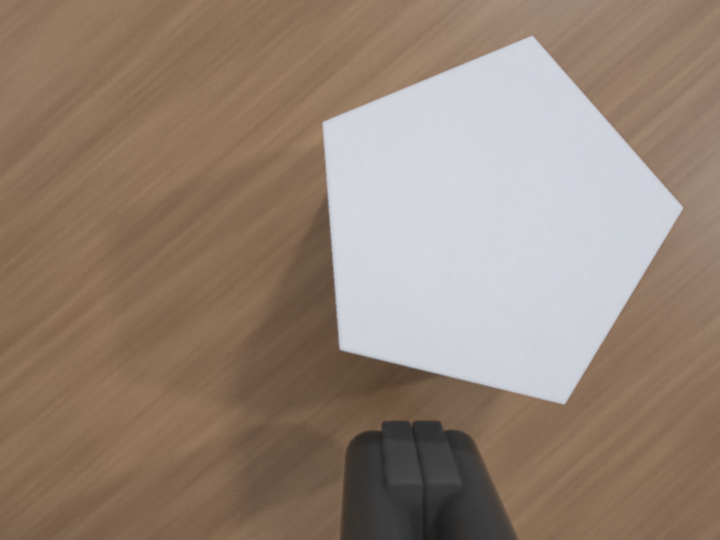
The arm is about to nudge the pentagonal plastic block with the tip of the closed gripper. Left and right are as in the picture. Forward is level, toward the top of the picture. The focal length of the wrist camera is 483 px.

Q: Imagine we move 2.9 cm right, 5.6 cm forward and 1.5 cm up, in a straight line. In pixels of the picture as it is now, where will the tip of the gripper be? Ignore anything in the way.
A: (566, 195)

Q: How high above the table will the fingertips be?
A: 3.6 cm

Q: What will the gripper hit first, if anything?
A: The pentagonal plastic block

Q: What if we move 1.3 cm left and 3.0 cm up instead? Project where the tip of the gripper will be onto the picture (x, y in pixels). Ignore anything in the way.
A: (350, 525)
